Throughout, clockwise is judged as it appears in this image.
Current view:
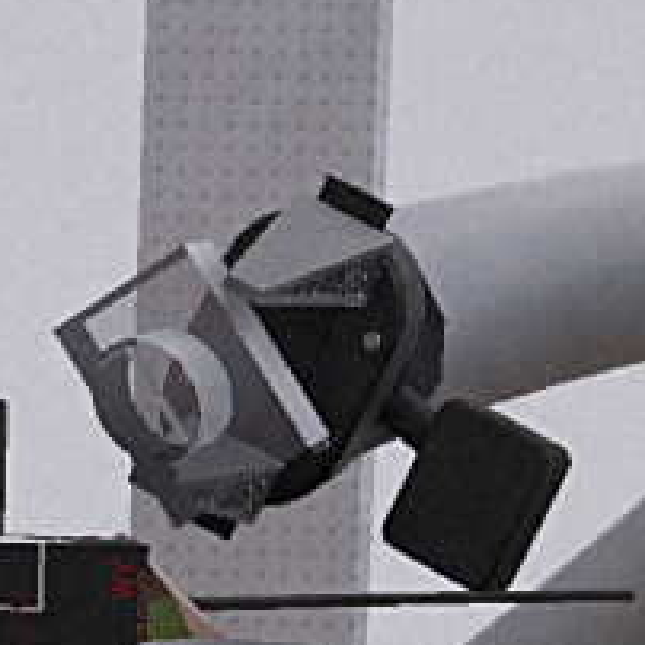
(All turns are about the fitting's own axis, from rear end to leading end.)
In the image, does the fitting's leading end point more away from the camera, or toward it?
toward

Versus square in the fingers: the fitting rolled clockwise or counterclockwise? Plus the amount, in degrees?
31 degrees clockwise
